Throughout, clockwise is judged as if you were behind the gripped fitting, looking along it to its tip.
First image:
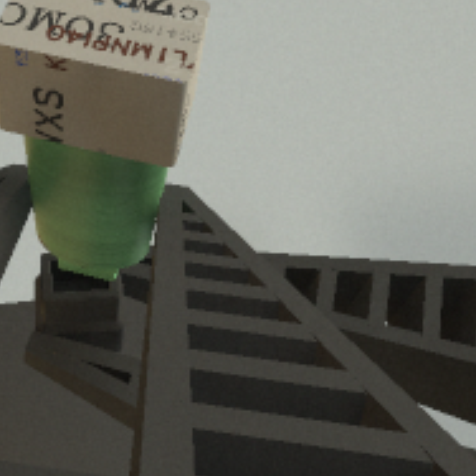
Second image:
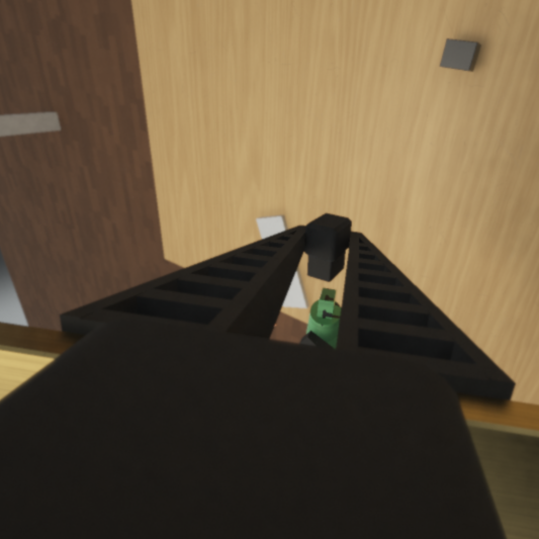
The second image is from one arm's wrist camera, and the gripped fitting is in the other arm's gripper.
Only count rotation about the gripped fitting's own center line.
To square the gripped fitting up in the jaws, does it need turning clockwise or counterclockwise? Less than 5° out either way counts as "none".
Counterclockwise
